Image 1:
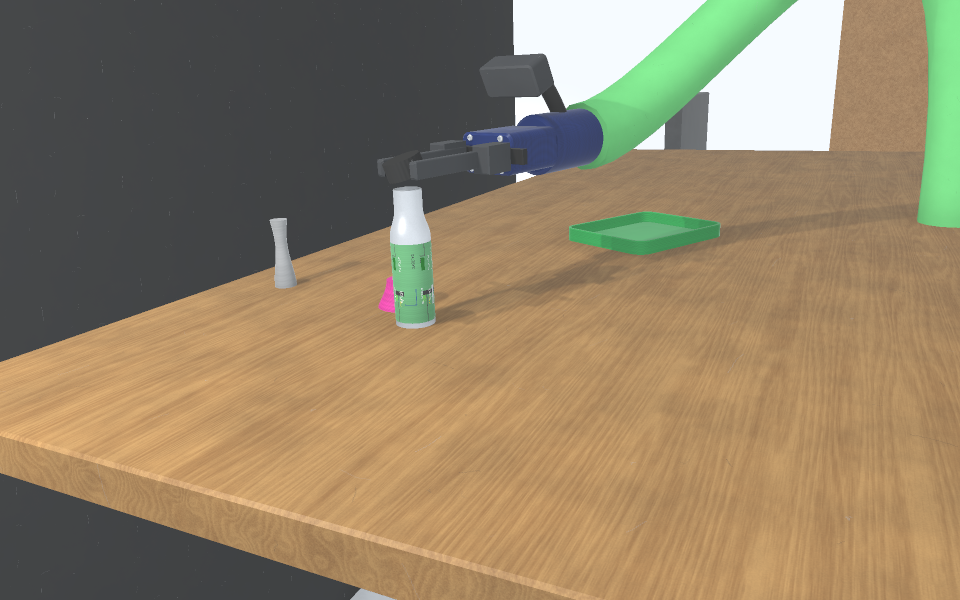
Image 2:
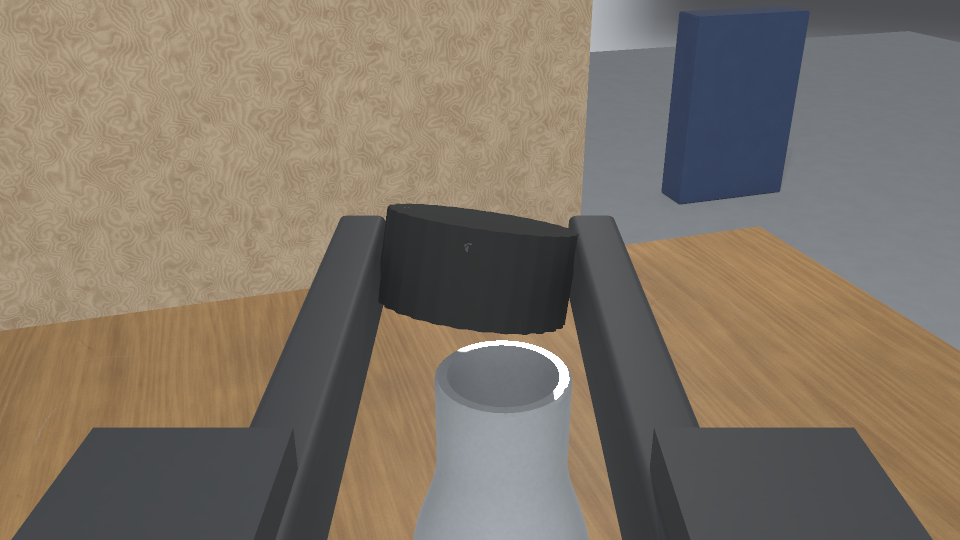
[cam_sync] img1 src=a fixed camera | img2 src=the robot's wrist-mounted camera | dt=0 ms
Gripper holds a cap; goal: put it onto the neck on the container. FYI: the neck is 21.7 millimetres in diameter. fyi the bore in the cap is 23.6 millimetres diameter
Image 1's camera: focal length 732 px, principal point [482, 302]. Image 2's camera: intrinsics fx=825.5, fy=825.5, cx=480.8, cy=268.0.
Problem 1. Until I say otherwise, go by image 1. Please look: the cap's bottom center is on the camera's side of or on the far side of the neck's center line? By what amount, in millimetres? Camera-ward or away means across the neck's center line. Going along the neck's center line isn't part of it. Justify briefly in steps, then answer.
Image 1: bottom at [407, 175], neck at [407, 188]
Image 2: bottom at [470, 308], neck at [503, 374]
Let g be the gap along the axis, d the offset away from image 1's camera, and s the offset to the right in image 1
s ≈ 1.1 mm
In image 1 it looks 9.3 mm out along the axis: 0.99 g + 0.14 d = 9.3
In image 2 it looks -5.2 mm across the axis (right is positive): 0.78 d - 0.62 s = -5.2
Solving: g = 10.2 mm, d = -5.8 mm
Answer: camera's side, 5.8 mm
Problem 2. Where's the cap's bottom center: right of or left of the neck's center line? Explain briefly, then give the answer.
Bottom at [407, 175], neck at [407, 188]
Gap along the axis ≈ 10.2 mm
Pushed straight on, it lands at [408, 189]
Its miss has a component of 1.4 px right
Scale that way ≈ 1.34 px/mm
Offset = 1.4 / 1.34 = 1.0 mm
Answer: right
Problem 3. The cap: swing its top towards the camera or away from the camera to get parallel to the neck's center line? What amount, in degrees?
away, 4°
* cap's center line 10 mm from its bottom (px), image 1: [402, 163]
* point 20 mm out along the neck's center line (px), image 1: [405, 161]
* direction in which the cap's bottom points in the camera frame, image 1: [0.33, 0.87, 0.38]
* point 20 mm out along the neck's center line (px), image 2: [504, 259]
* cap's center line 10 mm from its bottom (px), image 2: [479, 245]
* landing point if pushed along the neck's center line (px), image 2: [471, 364]
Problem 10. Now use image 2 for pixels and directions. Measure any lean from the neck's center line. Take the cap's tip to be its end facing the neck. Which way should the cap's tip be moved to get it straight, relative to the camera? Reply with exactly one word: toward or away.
away
